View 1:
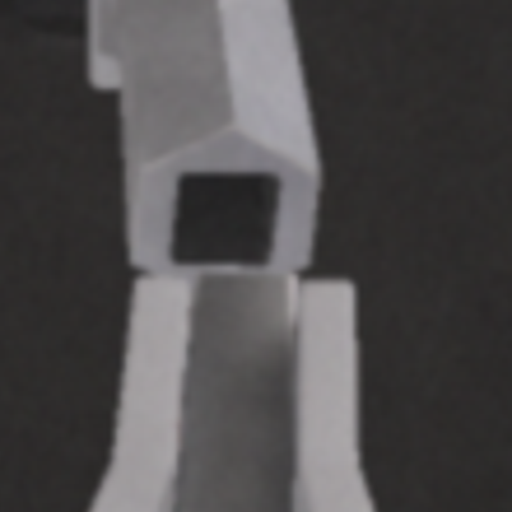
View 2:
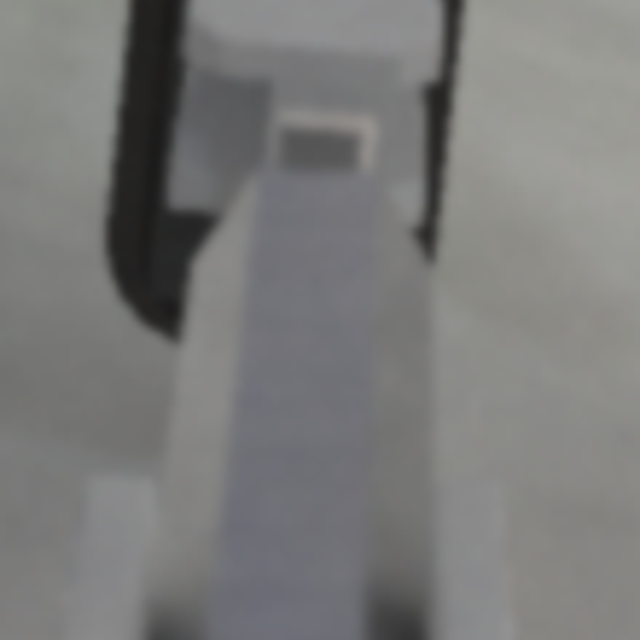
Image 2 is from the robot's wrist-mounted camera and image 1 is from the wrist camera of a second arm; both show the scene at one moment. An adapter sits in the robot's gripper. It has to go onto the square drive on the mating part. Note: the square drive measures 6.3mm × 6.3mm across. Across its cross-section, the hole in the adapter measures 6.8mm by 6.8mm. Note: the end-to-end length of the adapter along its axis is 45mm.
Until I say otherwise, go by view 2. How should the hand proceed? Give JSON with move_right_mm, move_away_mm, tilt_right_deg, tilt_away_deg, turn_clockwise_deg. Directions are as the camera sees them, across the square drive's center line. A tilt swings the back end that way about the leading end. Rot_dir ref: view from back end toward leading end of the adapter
{"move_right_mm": 0.0, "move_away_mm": -1.5, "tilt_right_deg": 0, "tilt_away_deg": -6, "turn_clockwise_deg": 3}
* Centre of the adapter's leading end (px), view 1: (225, 219)
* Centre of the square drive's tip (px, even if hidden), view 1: (243, 312)
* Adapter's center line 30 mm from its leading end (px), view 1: (199, 5)
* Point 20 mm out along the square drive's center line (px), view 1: (252, 144)
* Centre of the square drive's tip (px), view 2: (318, 168)
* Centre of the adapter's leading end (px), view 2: (313, 263)
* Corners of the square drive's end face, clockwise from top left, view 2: (278, 122), (366, 129), (357, 213), (269, 206)
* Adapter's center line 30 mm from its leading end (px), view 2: (291, 583)
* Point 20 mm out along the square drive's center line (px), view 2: (310, 311)
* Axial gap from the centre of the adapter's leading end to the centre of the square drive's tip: 10.3 mm
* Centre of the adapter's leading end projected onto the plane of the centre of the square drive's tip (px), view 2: (317, 192)
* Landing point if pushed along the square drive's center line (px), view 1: (219, 310)

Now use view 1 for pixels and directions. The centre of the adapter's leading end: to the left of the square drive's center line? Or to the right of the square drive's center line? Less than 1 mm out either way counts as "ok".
Left

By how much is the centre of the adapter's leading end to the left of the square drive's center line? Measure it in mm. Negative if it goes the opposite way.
+1.5
